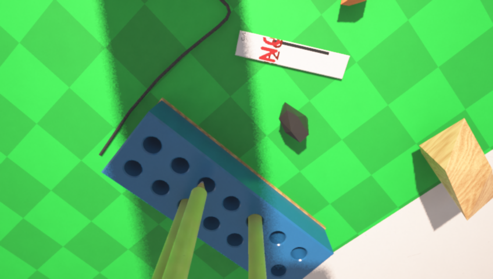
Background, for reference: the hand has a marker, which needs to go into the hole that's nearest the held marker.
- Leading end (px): (202, 181)
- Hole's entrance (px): (206, 185)
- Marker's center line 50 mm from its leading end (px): (190, 223)
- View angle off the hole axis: 31.1°
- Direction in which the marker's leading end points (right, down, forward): [0.00, -0.36, 0.93]
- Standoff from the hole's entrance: 0.1 mm
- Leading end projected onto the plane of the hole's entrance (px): (202, 181)
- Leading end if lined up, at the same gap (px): (206, 185)

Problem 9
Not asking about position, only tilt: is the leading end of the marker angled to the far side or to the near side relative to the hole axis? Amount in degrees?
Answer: 0.0°

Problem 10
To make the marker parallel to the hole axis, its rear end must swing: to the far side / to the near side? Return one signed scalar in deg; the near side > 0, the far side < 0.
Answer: 0.0

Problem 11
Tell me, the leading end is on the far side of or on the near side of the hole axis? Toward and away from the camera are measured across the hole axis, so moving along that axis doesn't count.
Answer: Near side
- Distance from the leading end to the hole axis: 4.4 mm
